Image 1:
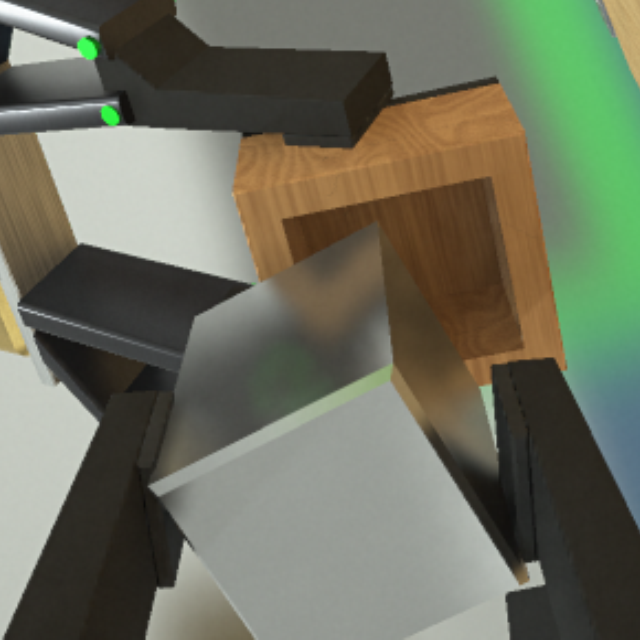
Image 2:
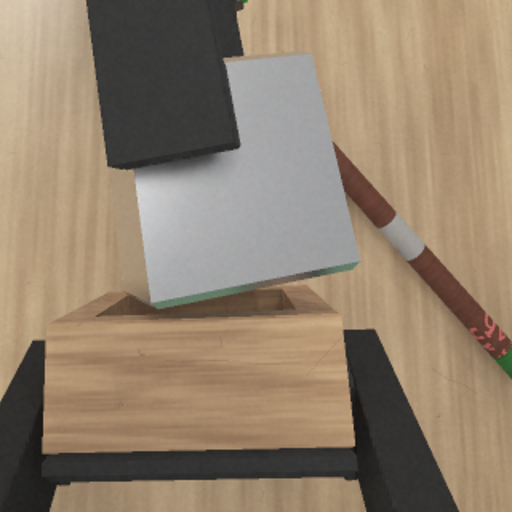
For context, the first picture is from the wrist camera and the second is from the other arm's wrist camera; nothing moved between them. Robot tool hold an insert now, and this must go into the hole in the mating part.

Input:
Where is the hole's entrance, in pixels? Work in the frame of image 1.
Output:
(406, 285)
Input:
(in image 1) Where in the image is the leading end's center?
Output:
(337, 348)
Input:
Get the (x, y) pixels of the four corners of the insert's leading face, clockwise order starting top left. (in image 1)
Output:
(204, 315), (374, 226), (470, 382), (303, 464)
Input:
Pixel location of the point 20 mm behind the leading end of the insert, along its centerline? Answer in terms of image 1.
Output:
(338, 430)
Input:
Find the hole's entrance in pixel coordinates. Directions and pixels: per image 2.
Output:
(200, 300)
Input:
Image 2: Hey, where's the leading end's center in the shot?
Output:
(230, 284)
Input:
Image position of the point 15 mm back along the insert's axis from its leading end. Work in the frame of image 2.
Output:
(217, 204)
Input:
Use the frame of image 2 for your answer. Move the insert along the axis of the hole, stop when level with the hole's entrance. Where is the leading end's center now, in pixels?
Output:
(232, 308)
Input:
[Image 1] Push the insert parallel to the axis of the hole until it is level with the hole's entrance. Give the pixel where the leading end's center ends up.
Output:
(337, 331)
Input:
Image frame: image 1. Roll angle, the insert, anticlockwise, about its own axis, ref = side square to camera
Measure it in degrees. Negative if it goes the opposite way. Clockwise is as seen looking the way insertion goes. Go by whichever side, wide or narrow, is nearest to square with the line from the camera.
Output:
30
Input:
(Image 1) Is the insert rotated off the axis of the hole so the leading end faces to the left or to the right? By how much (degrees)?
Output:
1° right
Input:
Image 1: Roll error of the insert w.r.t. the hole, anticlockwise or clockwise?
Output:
Anticlockwise
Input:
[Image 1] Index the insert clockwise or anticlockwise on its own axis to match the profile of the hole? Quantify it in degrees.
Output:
17° clockwise
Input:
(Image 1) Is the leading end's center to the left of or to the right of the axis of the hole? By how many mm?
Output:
13 mm left
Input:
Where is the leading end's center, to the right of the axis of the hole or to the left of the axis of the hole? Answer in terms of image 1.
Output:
Left
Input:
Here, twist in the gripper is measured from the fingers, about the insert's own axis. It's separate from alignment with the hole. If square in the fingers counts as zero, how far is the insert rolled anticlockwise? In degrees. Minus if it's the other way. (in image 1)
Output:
24
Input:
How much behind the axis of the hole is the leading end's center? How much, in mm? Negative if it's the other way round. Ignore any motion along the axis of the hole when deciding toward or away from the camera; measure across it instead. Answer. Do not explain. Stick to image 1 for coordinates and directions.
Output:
9
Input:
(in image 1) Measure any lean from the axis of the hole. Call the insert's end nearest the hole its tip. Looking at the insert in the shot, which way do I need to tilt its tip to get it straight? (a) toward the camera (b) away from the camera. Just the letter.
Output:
a
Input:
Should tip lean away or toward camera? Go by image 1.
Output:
toward
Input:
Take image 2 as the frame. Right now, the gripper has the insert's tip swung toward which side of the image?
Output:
Right
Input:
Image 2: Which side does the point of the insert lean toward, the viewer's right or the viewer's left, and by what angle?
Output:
The viewer's right, 7°
